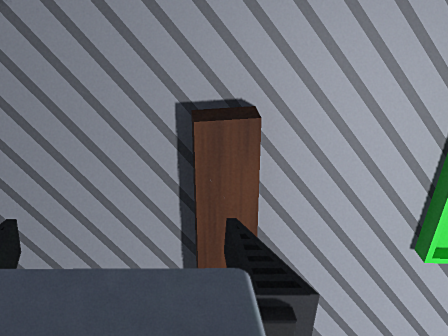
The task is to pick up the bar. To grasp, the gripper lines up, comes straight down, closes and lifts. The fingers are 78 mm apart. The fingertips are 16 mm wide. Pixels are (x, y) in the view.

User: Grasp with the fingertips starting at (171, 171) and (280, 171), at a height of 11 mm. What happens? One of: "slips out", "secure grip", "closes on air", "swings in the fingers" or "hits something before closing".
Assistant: secure grip
